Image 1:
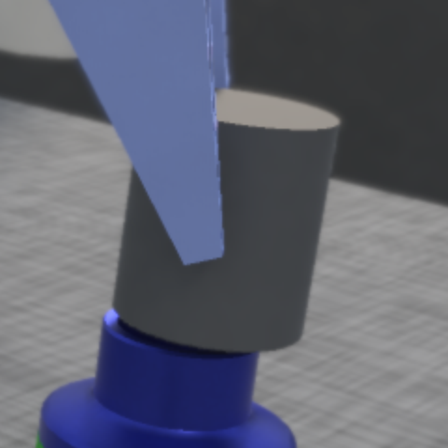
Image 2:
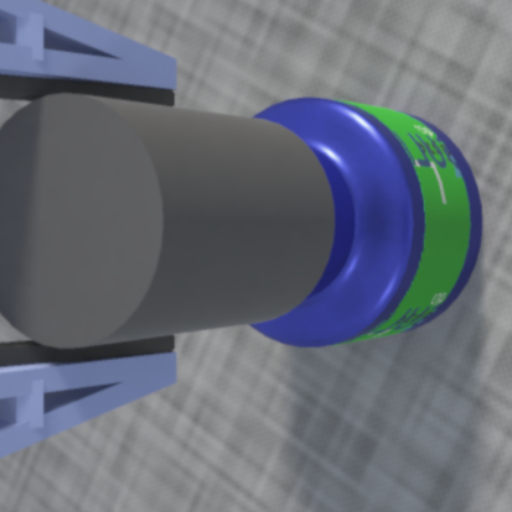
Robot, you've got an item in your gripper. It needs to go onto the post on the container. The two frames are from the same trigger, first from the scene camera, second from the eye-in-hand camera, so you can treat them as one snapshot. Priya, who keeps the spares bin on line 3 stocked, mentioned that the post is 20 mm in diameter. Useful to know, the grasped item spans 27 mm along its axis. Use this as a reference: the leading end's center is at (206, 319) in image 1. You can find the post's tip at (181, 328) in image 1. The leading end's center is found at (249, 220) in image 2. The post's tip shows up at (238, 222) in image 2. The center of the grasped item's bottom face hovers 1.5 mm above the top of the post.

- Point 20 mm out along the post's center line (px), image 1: (203, 173)
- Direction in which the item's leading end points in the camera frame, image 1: [-0.12, 0.96, 0.25]
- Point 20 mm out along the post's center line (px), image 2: (107, 222)
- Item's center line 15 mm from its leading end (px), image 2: (156, 220)
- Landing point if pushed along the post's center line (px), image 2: (257, 220)
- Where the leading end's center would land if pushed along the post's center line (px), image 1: (204, 331)
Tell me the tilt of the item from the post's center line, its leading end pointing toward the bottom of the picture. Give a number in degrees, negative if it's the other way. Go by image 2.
0
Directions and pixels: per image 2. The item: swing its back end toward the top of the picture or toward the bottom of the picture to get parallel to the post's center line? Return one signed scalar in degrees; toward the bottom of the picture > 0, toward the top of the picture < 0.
0
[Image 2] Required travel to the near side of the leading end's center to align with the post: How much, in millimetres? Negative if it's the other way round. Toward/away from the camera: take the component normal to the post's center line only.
-2.9
